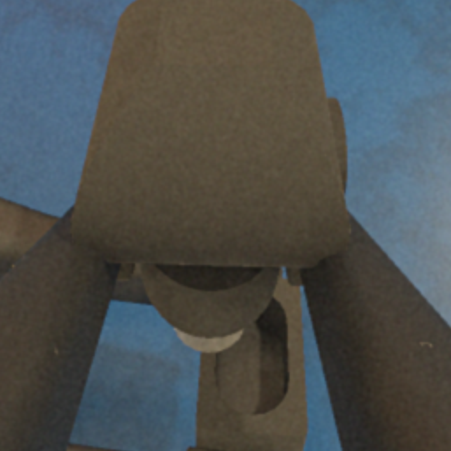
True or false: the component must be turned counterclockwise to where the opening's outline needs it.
False
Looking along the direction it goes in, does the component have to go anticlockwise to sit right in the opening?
No
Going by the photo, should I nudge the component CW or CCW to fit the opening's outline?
Nudge it 2° CW.
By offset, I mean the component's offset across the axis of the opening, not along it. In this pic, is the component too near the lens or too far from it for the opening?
Too far
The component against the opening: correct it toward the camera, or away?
toward the camera
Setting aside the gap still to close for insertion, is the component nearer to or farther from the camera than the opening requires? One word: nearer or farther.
farther
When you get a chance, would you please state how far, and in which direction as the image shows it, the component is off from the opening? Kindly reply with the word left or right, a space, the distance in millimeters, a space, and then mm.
left 9 mm
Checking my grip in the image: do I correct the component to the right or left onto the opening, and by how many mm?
Right, 9 mm
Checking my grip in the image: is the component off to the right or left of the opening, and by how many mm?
Left, 9 mm
